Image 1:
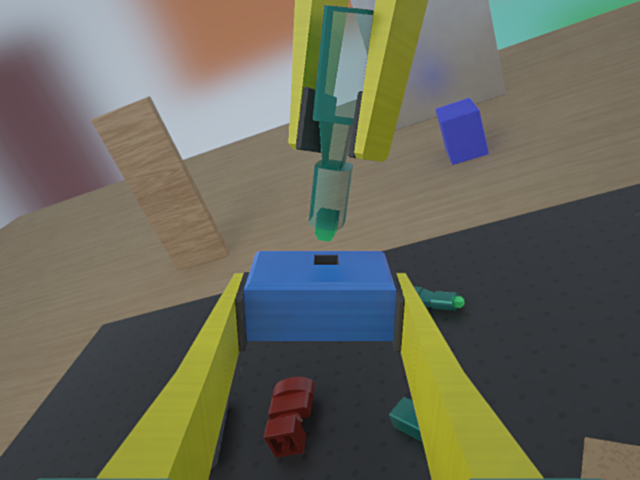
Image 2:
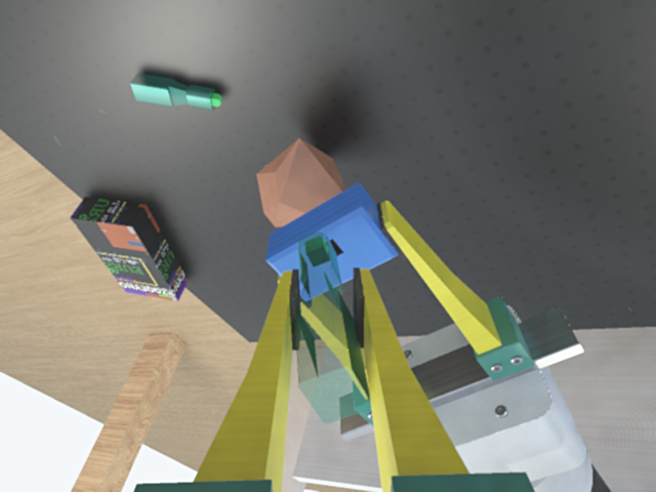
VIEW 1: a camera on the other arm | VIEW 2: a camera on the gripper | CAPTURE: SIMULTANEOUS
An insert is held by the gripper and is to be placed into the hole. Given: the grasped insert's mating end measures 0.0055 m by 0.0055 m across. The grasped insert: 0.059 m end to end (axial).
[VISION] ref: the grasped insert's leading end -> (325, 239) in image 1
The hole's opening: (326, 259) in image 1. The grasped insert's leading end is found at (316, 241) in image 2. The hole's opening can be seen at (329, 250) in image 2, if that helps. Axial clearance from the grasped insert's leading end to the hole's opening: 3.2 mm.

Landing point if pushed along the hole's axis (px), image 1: (325, 249)
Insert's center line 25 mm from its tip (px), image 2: (323, 293)
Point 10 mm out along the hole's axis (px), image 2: (330, 270)
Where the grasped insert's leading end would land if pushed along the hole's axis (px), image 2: (316, 235)
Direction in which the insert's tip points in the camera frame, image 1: [-0.11, 0.93, 0.36]
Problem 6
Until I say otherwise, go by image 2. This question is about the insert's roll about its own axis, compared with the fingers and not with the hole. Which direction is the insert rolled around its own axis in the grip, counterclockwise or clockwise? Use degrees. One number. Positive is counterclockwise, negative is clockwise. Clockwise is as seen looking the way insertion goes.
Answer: 21
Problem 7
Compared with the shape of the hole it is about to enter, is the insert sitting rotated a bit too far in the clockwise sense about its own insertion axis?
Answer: Yes
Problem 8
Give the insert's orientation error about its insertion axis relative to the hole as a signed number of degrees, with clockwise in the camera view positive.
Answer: 12°
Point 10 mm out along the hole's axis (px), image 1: (326, 224)
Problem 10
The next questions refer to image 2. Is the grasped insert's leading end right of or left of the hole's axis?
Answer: Left
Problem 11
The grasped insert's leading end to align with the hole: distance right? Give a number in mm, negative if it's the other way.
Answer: 4.2
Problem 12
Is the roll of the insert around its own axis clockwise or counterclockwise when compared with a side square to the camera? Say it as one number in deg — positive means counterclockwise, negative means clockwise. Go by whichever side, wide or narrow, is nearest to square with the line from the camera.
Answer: 17
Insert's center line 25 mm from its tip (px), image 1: (335, 151)
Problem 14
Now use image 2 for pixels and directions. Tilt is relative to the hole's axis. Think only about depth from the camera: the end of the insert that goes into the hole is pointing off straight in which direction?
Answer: Away from the camera
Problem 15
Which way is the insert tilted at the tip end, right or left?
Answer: Left
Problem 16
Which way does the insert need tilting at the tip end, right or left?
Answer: Right
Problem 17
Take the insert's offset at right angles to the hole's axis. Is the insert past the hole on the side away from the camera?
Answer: No
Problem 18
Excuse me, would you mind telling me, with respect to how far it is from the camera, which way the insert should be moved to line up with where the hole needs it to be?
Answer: Farther from the camera
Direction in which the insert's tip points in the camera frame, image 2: [-0.09, -0.55, 0.83]
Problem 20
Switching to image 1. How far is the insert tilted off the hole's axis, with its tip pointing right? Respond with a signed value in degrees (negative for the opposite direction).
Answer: -6
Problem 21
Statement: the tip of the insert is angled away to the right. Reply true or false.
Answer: false
